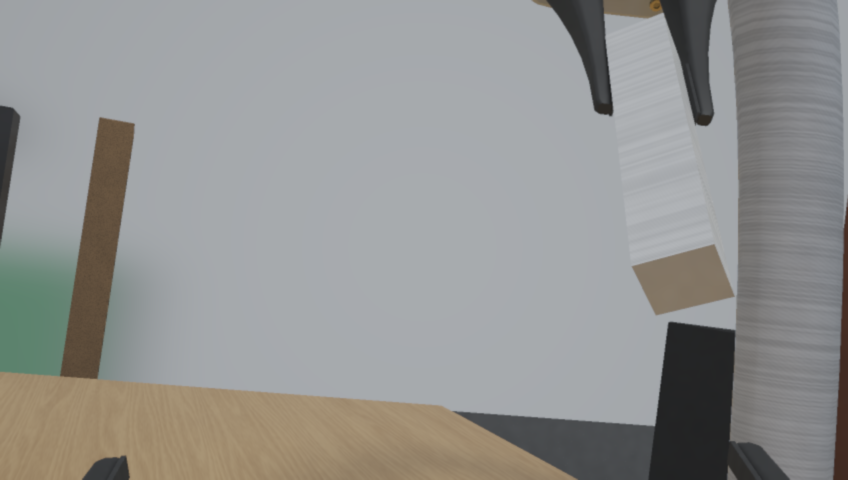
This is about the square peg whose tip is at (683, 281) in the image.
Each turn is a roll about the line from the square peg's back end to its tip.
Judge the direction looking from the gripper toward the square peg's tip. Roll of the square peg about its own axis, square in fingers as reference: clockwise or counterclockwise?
clockwise
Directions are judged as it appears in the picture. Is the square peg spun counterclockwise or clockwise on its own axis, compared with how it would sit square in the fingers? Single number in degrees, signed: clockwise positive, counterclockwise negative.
-32
